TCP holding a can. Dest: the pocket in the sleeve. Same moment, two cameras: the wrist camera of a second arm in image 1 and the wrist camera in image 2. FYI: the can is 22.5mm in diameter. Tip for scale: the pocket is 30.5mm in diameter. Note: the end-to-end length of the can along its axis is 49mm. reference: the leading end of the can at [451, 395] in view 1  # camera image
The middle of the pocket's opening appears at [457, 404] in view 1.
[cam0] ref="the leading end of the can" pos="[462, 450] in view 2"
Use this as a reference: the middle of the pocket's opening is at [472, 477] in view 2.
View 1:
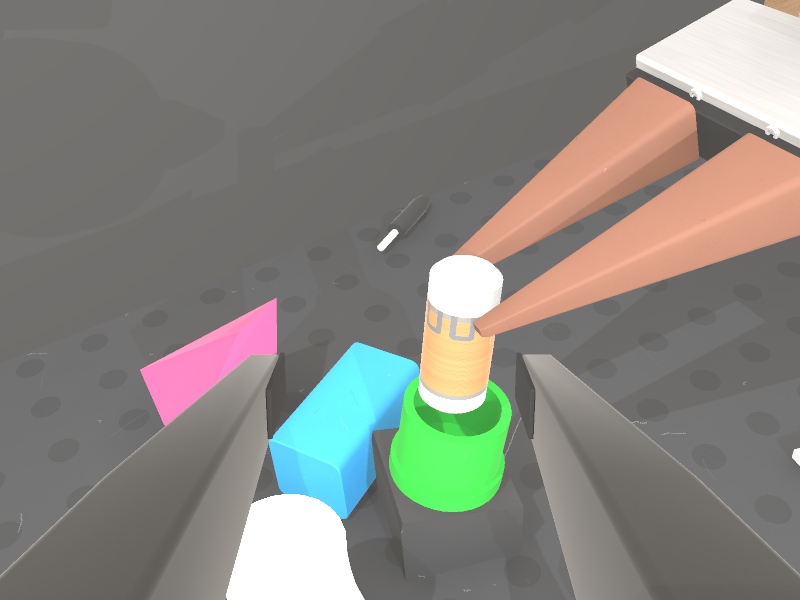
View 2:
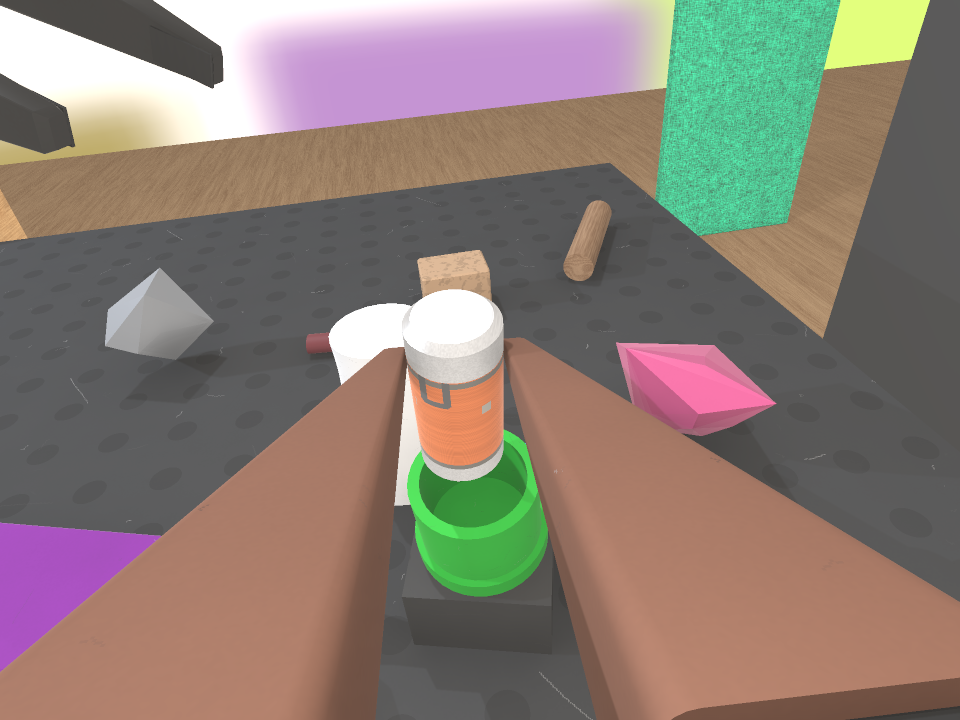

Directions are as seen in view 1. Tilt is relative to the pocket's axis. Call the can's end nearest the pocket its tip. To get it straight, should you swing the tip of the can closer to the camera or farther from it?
farther
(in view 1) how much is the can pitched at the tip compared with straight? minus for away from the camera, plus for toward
+3°
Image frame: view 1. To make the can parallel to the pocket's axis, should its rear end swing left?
no
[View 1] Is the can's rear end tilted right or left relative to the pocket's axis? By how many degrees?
left, 3°
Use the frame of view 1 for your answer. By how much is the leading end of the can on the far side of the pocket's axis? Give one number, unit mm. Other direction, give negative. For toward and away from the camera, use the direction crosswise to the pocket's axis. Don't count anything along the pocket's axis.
-4
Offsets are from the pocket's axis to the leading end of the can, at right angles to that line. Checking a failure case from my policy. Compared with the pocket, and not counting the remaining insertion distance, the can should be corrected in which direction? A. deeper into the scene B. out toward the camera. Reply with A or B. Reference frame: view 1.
A
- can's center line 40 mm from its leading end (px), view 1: [464, 294]
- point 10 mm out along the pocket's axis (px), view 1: [462, 382]
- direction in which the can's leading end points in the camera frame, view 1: [-0.06, 0.84, 0.54]
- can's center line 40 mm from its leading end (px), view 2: [454, 345]
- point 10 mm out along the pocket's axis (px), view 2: [469, 456]
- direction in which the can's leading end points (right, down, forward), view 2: [0.02, 0.72, 0.70]
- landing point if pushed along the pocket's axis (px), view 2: [465, 465]
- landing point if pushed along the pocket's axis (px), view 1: [448, 410]
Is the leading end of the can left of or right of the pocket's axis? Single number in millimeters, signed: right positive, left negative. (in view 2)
-1
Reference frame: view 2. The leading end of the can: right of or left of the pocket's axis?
left
